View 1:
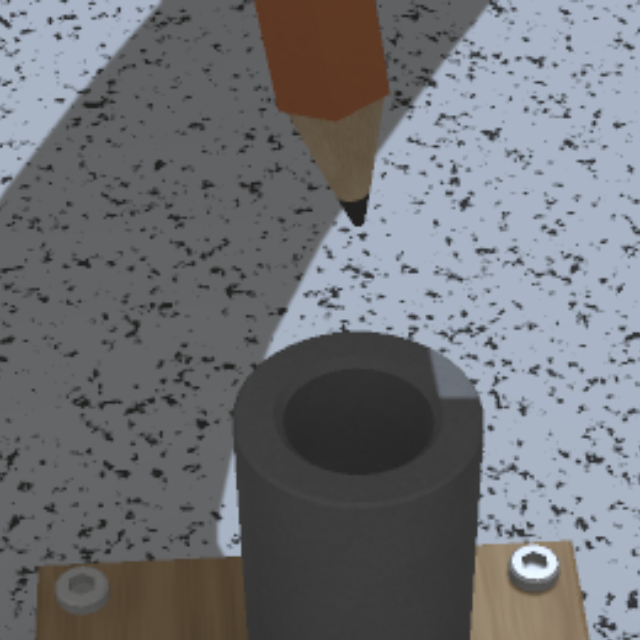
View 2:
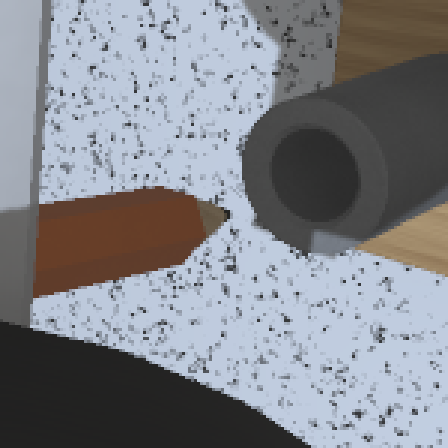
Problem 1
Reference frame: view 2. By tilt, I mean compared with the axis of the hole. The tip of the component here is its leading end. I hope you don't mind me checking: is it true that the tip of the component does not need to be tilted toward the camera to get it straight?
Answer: No

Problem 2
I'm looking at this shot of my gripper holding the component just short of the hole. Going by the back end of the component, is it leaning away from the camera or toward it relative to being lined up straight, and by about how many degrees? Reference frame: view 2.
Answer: Toward the camera, 7°

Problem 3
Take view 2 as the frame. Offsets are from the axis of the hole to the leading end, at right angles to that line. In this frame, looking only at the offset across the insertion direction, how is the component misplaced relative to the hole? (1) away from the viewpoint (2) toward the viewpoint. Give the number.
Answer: 2

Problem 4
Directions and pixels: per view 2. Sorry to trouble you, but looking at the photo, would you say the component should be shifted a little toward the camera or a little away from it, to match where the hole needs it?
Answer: away

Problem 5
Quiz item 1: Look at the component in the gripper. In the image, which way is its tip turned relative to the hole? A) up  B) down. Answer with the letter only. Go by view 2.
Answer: B
